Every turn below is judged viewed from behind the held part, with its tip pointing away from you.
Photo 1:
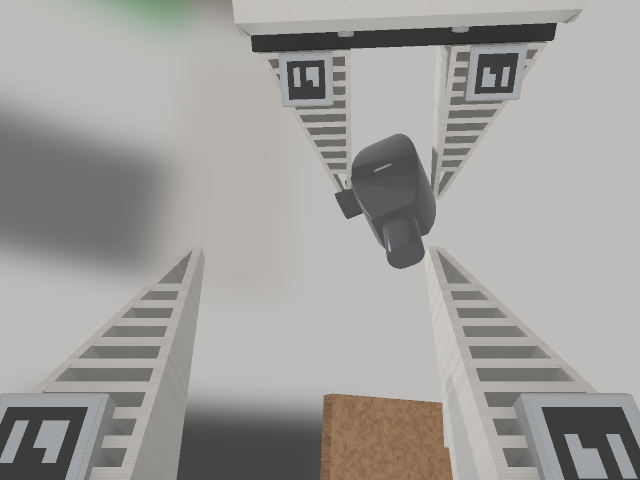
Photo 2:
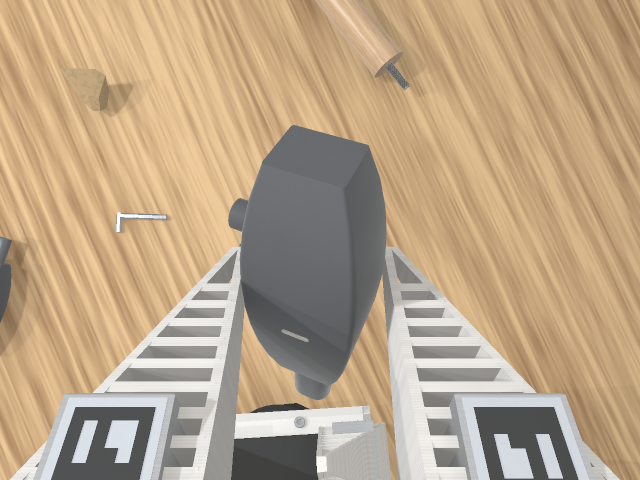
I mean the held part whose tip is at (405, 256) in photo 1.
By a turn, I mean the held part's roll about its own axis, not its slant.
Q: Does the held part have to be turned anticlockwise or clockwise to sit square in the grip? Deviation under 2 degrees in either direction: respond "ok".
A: anticlockwise
